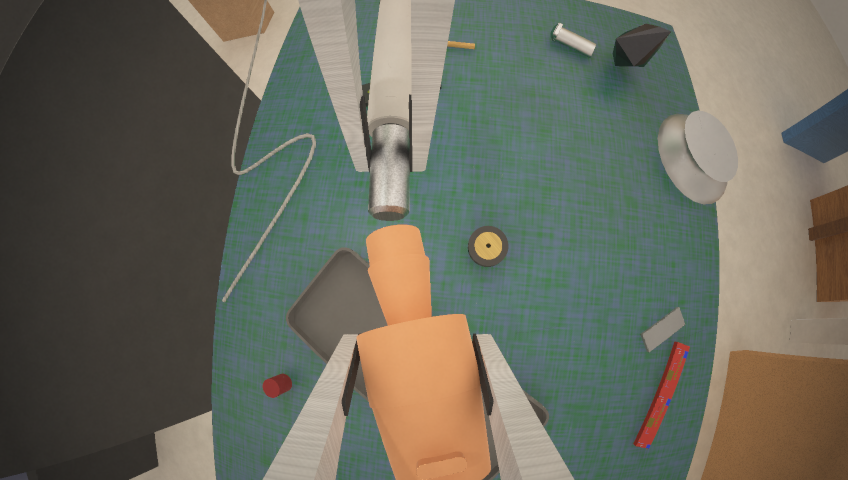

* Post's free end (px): (388, 216)
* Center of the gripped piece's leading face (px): (392, 236)
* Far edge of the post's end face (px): (388, 220)
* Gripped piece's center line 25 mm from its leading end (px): (404, 294)
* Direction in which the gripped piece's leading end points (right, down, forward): [-0.21, -0.91, 0.35]
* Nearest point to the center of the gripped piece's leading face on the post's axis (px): (388, 237)
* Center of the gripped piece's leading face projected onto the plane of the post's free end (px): (393, 215)
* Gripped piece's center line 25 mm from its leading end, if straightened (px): (392, 297)
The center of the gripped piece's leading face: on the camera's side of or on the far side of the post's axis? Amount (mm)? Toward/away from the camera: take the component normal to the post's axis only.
1.5 mm to the camera's side
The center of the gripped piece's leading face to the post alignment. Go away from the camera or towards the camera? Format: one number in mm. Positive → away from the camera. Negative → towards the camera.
1.5
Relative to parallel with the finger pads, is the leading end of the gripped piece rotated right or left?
Left
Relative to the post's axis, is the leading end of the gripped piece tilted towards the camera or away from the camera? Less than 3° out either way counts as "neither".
Away
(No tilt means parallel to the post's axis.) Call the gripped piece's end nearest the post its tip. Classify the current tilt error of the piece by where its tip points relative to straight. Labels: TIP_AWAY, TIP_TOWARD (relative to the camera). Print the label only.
TIP_AWAY
